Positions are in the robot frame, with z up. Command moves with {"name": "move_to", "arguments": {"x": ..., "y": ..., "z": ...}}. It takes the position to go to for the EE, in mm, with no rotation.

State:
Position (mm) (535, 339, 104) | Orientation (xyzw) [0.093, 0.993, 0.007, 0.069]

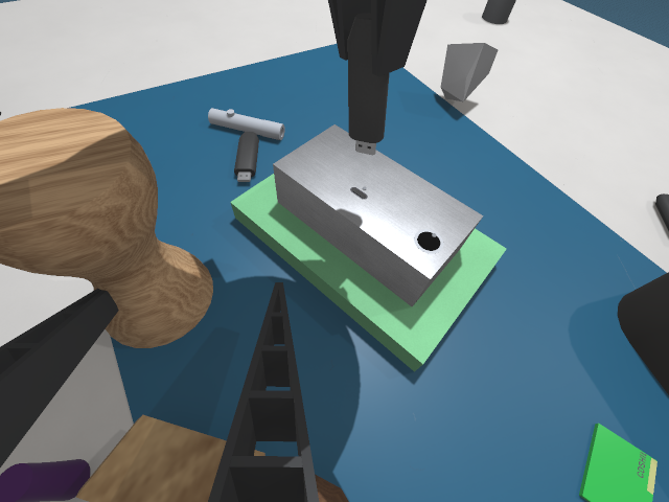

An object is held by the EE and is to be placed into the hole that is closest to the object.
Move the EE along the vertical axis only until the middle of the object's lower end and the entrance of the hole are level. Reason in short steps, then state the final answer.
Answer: Now at (535, 339, 104)
Move by (0, 0, -28)
x: 535 + 0 = 535
y: 339 + 0 = 339
z: 104 - 28 = 76
=> {"name": "move_to", "arguments": {"x": 535, "y": 339, "z": 76}}
